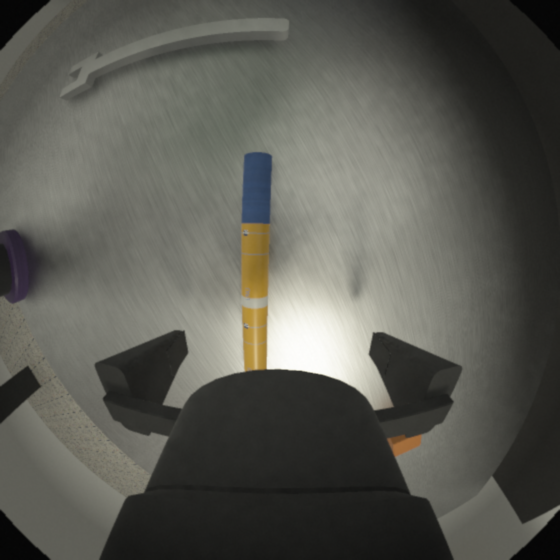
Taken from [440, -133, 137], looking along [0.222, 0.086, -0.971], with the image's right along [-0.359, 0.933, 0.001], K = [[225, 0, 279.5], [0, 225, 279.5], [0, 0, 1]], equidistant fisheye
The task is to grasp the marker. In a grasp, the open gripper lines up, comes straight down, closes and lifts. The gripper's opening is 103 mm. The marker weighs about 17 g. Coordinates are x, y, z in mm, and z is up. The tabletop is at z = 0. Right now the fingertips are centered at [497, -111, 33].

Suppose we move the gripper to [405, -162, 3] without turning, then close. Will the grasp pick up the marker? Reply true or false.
true

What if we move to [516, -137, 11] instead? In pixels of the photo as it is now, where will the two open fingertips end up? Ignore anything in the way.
[160, 333] and [311, 339]

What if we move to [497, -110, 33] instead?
[188, 342] and [371, 343]

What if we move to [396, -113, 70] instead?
[223, 122] and [484, 164]

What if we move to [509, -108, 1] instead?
[203, 335] and [349, 336]

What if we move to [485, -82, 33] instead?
[240, 342] and [416, 336]
